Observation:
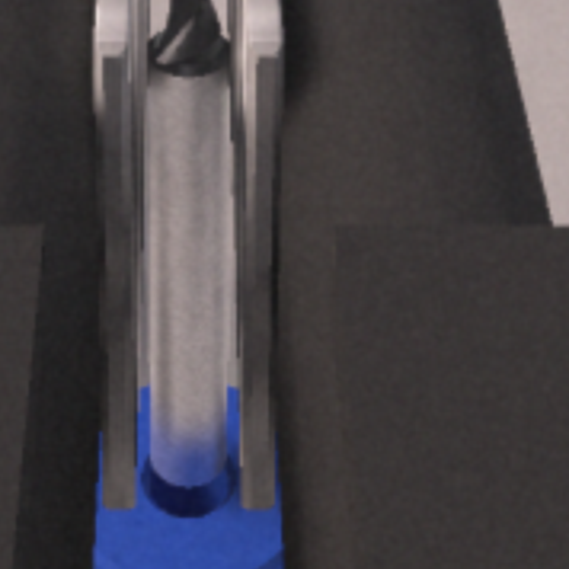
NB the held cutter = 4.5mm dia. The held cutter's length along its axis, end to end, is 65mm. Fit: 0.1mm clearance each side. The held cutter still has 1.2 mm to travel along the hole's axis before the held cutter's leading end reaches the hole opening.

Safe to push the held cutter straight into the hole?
Yes. It's lined up and straight, so push it straight in.
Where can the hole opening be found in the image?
[188, 477]
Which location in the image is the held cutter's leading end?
[188, 459]
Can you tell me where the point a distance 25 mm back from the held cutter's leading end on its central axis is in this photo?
[188, 107]
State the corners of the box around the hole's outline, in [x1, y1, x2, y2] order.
[148, 443, 228, 512]
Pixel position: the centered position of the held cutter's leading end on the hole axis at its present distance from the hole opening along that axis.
[188, 460]
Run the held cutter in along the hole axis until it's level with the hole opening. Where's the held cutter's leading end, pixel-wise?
[188, 475]
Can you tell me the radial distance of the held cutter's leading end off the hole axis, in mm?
0.1 mm
